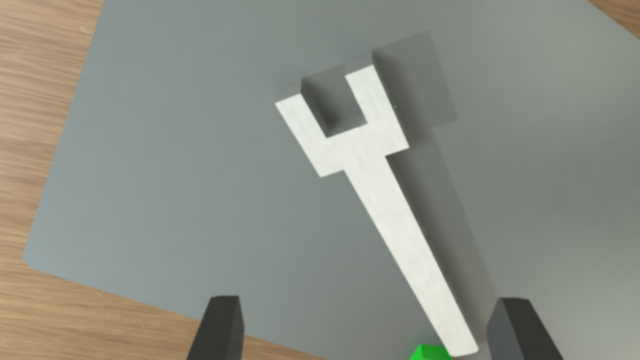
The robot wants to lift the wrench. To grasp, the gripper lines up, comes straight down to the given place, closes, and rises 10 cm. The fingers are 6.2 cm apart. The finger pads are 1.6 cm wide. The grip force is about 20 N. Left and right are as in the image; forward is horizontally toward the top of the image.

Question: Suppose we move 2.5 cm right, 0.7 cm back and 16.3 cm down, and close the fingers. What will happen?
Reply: The fingers miss it, and close on air.

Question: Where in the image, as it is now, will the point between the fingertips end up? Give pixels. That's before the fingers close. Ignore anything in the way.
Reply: (395, 31)

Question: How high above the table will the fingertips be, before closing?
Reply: 0.4 cm

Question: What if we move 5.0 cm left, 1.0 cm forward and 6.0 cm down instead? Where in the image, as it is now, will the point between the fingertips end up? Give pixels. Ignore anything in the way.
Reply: (203, 132)

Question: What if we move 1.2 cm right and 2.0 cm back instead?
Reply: (406, 353)
